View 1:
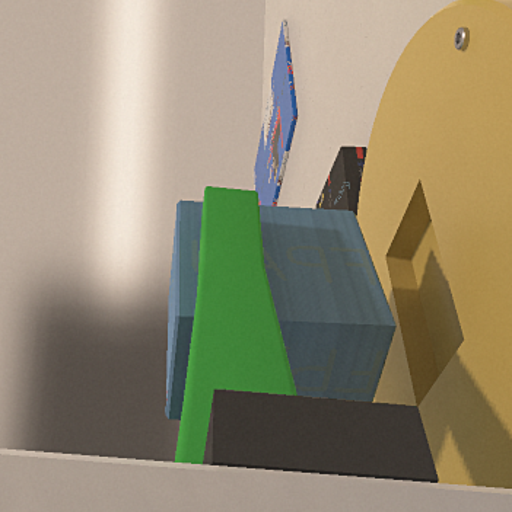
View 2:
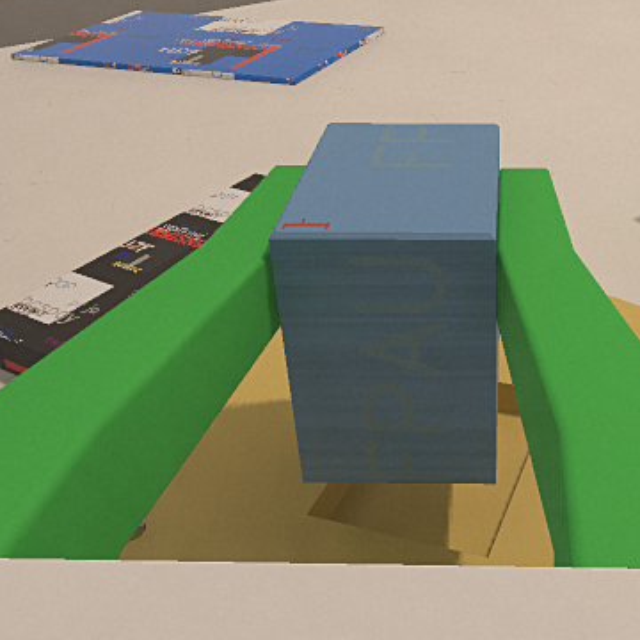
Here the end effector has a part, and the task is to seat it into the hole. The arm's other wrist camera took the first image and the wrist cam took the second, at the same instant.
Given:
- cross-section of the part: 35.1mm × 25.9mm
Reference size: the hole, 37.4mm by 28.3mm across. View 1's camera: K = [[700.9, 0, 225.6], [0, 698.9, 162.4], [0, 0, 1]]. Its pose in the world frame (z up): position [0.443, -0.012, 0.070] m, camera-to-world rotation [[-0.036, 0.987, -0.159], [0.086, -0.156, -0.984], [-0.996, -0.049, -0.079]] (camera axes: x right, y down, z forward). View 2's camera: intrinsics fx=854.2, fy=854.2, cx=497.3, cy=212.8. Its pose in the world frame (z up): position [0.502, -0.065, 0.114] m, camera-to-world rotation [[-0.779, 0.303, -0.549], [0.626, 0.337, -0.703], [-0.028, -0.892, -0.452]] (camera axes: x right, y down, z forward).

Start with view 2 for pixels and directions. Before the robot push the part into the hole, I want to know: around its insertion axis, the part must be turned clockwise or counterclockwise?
Clockwise
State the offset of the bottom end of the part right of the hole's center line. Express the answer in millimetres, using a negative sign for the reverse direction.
-4
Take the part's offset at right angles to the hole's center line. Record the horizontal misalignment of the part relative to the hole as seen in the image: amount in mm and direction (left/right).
4 mm left
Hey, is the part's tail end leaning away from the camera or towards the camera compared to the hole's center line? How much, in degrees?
1° towards
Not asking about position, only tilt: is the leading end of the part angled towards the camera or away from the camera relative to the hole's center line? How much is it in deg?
1° away
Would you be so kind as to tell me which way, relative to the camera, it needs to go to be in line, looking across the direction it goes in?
Away from the camera
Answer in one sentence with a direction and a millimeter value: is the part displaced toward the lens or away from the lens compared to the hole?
It is displaced 3 mm toward the lens.
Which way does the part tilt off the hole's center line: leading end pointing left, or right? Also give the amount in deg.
1° left
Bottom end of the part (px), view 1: (360, 311)
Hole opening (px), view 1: (418, 291)
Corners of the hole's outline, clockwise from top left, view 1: (420, 178), (464, 339), (417, 408), (385, 256)
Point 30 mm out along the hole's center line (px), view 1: (274, 286)
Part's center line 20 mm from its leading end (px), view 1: (264, 307)
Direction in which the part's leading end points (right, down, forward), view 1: [0.99, 0.07, 0.10]
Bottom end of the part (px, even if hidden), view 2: (413, 400)
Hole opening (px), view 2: (440, 448)
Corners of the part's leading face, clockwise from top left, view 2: (350, 335), (495, 336), (491, 484), (309, 482)
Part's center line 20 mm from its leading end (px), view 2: (406, 289)
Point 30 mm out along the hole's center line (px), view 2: (429, 290)
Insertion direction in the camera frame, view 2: [0.03, 0.89, 0.45]
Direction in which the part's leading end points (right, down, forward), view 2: [0.00, 0.89, 0.46]
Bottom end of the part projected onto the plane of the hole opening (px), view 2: (418, 461)
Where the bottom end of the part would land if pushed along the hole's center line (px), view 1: (419, 313)
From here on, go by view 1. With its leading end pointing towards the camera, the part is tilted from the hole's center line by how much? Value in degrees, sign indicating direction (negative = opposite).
-1
